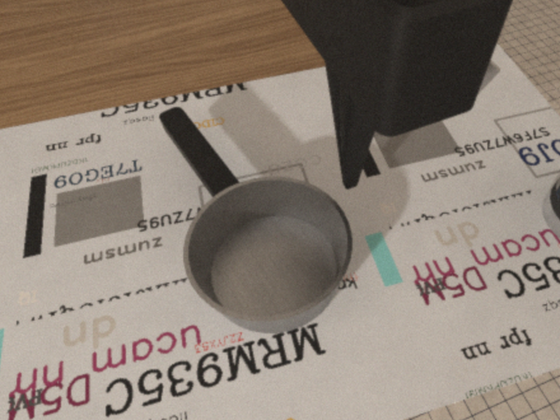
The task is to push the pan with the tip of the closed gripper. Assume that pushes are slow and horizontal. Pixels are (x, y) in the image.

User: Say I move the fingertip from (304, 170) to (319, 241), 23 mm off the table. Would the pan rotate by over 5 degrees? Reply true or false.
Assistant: true
